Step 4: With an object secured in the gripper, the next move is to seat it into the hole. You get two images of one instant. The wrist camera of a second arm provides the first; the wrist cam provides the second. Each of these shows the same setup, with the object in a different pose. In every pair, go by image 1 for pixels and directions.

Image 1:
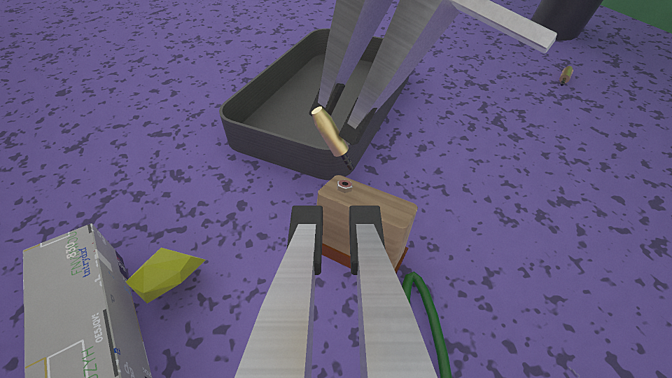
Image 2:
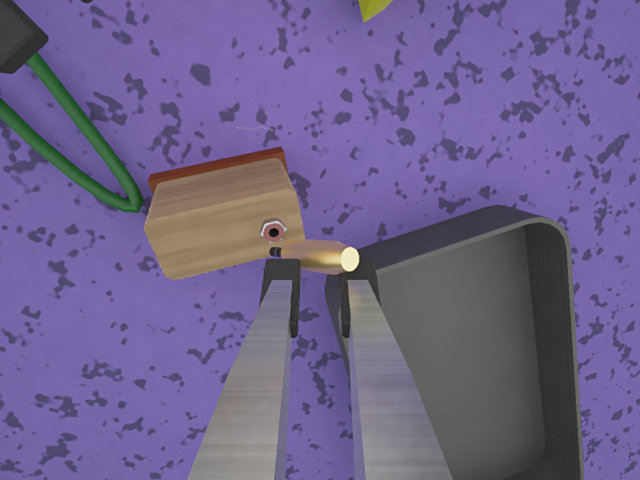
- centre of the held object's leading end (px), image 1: (351, 168)
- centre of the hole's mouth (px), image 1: (345, 183)
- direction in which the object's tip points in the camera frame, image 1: [0.46, 0.69, 0.56]

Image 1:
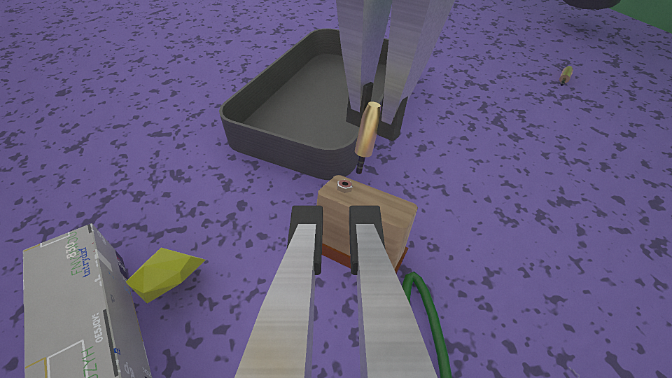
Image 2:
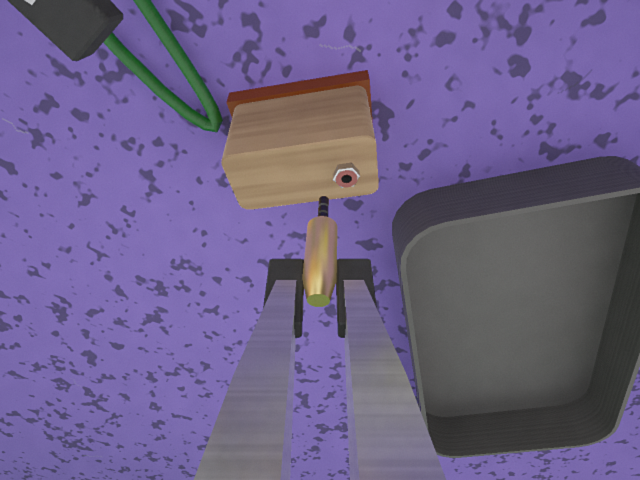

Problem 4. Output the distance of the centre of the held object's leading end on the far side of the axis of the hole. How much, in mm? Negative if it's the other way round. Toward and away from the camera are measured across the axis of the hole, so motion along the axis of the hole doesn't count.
-6
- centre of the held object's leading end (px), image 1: (358, 172)
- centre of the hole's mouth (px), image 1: (345, 183)
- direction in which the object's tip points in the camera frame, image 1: [-0.15, 0.78, 0.60]

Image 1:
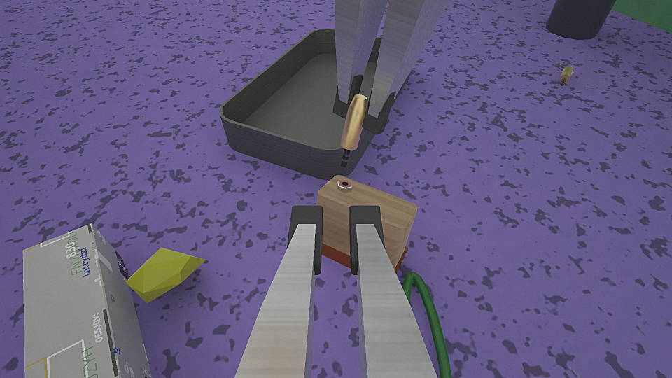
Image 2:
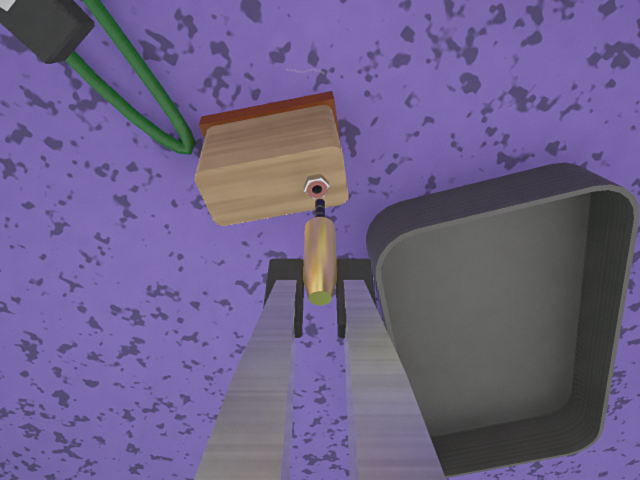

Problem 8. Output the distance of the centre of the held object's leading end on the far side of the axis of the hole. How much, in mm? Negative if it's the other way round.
-5
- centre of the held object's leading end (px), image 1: (343, 166)
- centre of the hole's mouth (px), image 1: (345, 183)
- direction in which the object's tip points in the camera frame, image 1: [-0.19, 0.79, 0.59]
